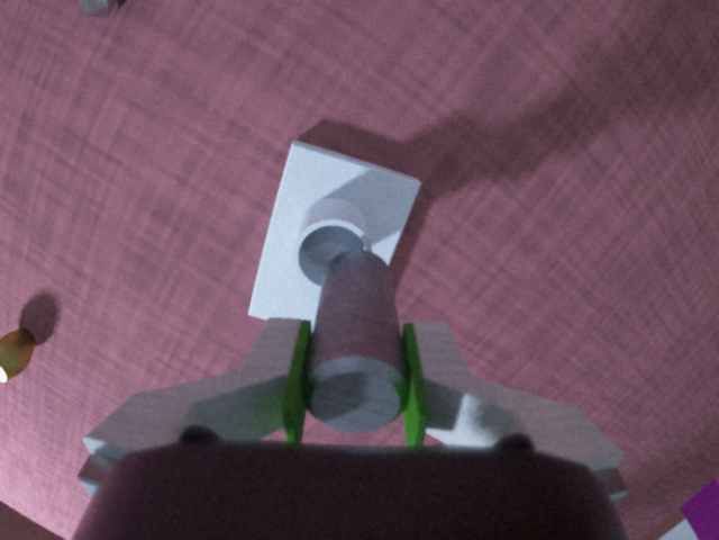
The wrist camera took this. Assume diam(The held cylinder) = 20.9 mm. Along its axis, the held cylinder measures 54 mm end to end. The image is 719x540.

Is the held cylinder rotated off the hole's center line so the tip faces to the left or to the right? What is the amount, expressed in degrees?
4° right
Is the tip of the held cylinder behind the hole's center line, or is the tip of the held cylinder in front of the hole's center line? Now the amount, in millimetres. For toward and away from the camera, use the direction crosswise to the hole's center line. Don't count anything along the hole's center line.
6.3 mm behind
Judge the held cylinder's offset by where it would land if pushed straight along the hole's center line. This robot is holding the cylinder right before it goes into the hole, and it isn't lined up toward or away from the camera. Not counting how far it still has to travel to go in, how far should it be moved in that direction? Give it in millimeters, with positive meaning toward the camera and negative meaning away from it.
+6.3 mm
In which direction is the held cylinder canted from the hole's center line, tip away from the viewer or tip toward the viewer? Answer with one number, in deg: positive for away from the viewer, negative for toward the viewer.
1
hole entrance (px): (332, 257)
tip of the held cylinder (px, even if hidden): (357, 278)
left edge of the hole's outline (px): (298, 260)
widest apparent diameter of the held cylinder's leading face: 55 px
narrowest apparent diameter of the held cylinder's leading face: 49 px
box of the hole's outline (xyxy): [298, 225, 366, 288]
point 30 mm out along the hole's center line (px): (333, 309)
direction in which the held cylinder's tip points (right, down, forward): [0.00, -0.43, 0.90]
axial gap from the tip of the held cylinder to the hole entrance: 2.7 mm
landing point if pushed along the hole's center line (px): (357, 274)
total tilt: 4°
